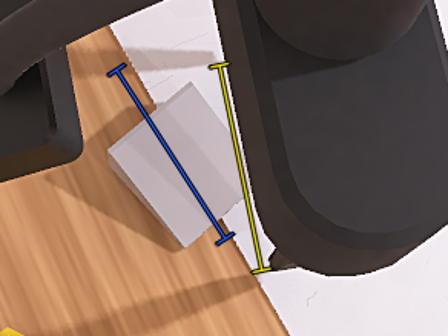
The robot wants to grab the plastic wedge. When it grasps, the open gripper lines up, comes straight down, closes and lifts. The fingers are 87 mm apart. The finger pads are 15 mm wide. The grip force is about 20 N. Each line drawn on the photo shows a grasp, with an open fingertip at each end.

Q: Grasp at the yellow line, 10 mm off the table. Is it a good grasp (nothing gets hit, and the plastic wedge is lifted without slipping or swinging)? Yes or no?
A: No
